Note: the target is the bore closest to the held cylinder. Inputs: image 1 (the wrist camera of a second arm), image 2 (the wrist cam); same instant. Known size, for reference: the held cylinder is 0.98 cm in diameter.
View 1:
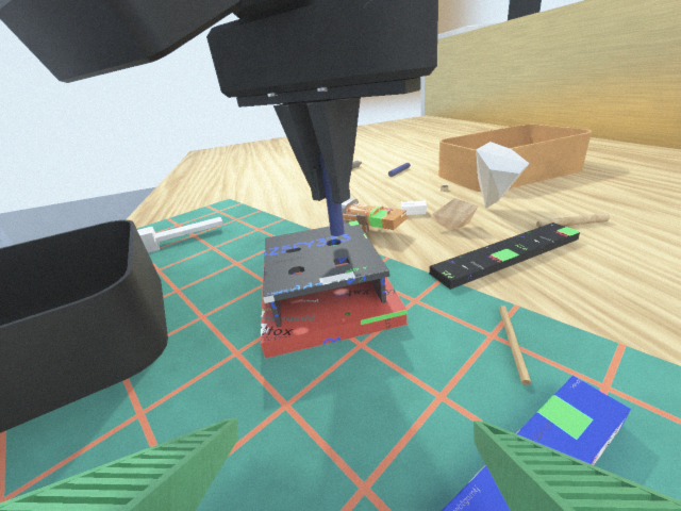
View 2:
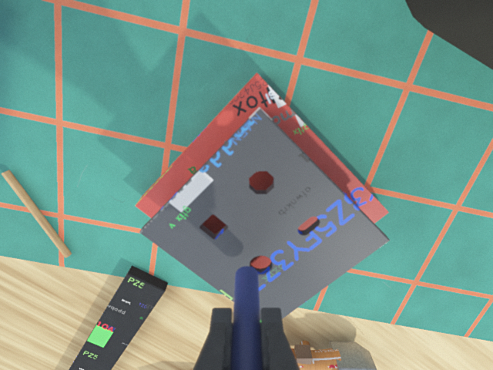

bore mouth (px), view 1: (333, 242)
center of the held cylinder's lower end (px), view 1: (337, 233)
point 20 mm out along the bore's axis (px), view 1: (329, 216)
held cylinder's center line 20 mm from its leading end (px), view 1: (334, 205)
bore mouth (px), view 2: (260, 265)
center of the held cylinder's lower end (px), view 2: (246, 275)
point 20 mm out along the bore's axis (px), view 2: (263, 297)
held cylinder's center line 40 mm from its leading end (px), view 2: (246, 364)
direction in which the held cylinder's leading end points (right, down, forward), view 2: [0.00, -0.41, 0.91]
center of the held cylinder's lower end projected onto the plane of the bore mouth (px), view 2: (246, 261)
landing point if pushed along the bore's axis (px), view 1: (339, 245)
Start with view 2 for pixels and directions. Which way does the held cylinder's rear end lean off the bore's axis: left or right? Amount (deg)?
0 degrees
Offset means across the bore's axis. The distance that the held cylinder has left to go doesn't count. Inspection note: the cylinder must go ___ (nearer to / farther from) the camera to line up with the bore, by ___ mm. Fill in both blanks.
Farther from, 2.4 mm
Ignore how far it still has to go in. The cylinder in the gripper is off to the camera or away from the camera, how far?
To the camera, 2.4 mm.
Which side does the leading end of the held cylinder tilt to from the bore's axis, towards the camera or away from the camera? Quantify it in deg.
towards, 1 degree
